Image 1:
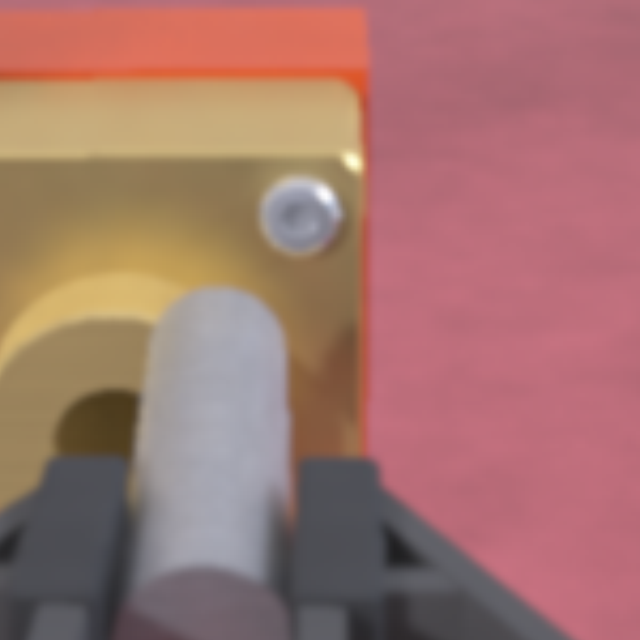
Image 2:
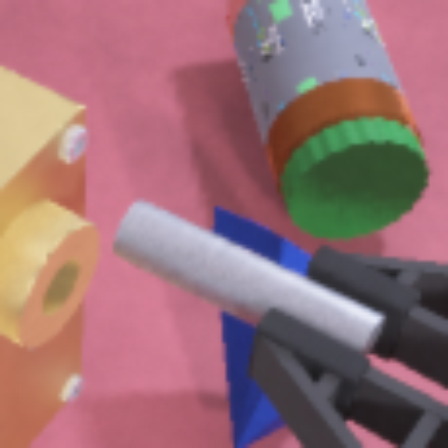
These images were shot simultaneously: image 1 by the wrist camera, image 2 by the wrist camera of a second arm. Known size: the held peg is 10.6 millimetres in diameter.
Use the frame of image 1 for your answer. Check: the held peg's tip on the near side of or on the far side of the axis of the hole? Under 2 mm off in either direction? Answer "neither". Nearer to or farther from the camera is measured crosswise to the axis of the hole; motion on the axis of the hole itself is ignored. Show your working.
Image 1: leading end at (217, 350), hole at (118, 450)
Image 2: leading end at (129, 228), hole at (61, 287)
Let g be the gap along the axis, d the offset away from image 1's camera, and s the offset to the right in image 1
s ≈ 6.6 mm
In image 1 it looks -9.3 mm out along the axis: 0.44 g + 0.9 d - 0.04 s = -9.3
In image 2 it looks 5.3 mm out along the axis: 0.93 g + 0.26 d + 0.26 s = 5.3
Solving: g = 7.7 mm, d = -13.8 mm
Answer: Near side
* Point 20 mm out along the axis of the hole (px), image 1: (94, 563)
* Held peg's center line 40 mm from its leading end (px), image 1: (206, 604)
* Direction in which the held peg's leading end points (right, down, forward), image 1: [-0.07, -0.37, 0.93]
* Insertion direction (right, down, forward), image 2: [-0.81, -0.47, 0.36]
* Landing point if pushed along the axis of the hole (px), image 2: (91, 208)
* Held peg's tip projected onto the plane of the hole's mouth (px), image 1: (221, 313)
